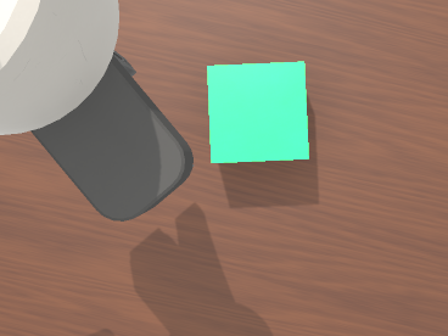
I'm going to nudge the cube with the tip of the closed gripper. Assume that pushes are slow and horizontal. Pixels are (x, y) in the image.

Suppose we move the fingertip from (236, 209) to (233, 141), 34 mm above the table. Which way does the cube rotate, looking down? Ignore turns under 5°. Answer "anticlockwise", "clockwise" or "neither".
clockwise
